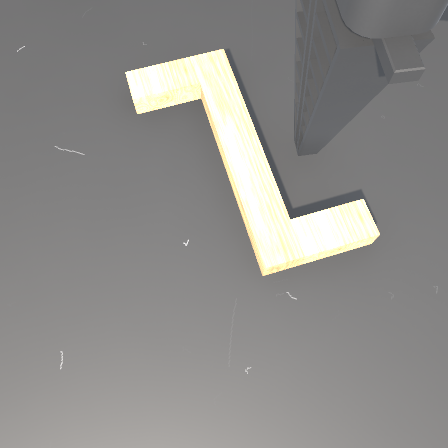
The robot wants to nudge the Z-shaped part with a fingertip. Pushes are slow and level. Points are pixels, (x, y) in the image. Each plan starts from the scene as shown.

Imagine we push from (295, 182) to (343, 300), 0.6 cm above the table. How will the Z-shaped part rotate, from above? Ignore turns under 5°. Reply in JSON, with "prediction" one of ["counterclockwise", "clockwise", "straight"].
{"prediction": "clockwise"}

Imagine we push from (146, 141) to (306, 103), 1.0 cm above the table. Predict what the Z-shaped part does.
It slides, and turns clockwise by about 40° (seen from above).

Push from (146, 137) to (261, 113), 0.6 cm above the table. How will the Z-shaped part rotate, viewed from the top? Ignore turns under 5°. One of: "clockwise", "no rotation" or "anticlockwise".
clockwise

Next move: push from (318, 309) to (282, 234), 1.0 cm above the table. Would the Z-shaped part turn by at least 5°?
No.

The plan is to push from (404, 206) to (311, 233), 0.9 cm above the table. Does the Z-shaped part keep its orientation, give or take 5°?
No.

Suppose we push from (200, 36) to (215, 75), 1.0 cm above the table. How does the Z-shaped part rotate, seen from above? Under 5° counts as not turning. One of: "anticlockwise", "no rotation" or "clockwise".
no rotation

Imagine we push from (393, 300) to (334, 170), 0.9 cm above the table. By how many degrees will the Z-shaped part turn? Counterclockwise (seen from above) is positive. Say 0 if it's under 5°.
16

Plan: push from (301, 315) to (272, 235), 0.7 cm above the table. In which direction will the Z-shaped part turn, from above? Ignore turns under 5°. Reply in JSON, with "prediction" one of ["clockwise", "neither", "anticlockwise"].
{"prediction": "neither"}

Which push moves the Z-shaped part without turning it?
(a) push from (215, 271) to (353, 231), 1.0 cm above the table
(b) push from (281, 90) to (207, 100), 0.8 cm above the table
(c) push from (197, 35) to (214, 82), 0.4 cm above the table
(c)

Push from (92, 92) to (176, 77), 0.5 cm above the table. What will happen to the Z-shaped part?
It slides, and turns clockwise by about 15° (seen from above).
